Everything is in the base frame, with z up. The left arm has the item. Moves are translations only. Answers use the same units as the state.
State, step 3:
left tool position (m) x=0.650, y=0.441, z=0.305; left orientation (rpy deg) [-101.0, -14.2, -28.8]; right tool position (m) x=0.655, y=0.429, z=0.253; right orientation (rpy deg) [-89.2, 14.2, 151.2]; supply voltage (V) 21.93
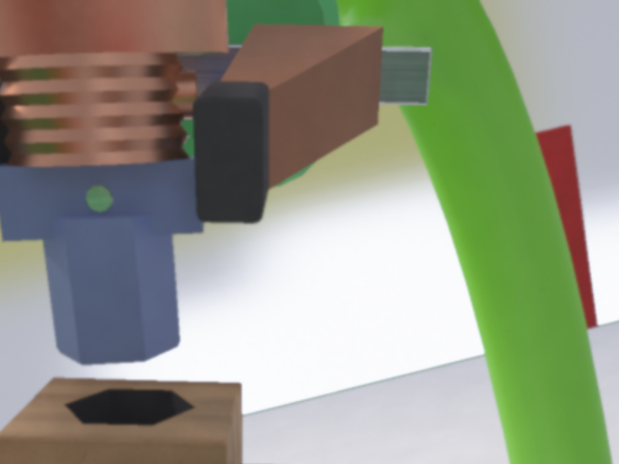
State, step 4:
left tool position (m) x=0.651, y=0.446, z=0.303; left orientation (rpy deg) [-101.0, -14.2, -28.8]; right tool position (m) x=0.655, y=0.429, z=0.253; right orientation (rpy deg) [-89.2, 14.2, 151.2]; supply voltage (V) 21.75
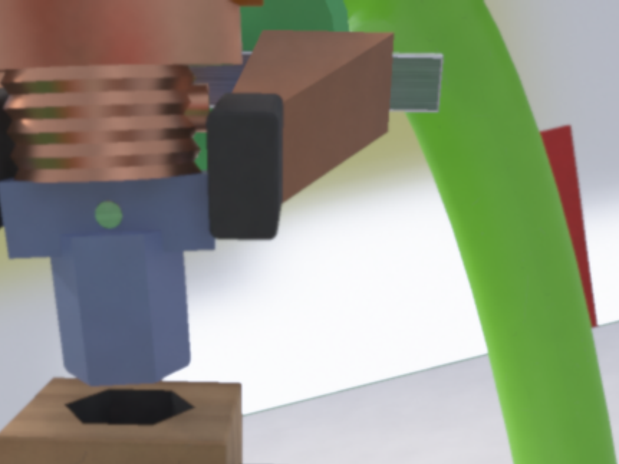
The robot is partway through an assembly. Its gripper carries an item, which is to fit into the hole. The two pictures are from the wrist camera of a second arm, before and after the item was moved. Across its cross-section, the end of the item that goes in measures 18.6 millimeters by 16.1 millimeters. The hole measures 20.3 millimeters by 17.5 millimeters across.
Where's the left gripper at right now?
x=0.651, y=0.446, z=0.303
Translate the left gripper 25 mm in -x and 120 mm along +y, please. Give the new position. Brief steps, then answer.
Now at x=0.651, y=0.446, z=0.303
Move by x=-0.025, y=0.120, z=0.000
x: 0.651 - 0.025 = 0.626
y: 0.446 + 0.120 = 0.566
z: 0.303 + 0.000 = 0.303
Answer: x=0.626, y=0.566, z=0.303
